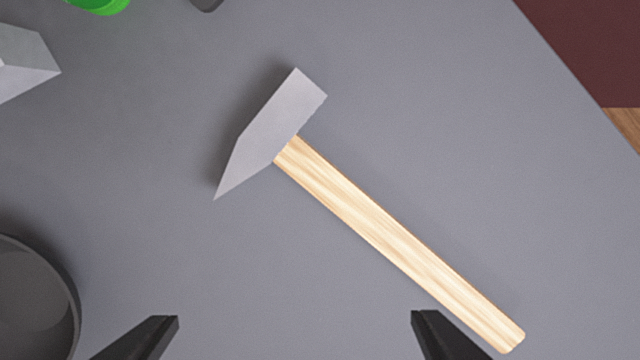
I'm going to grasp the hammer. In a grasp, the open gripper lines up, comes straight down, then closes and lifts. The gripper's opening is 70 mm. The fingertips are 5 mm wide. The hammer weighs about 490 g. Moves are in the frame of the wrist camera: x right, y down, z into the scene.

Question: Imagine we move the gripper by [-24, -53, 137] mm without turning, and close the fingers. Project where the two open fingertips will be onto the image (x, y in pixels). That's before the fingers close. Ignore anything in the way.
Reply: [224, 165] and [324, 162]

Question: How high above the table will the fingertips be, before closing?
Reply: 11 mm

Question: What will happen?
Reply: A finger hits the hammer on the way in.

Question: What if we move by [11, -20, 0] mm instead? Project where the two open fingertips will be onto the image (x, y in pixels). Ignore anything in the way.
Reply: [215, 255] and [446, 250]

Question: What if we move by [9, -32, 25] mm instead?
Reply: [231, 209] and [417, 204]

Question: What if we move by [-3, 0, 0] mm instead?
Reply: [167, 321] and [399, 316]

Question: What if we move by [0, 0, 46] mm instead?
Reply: [221, 278] and [382, 274]
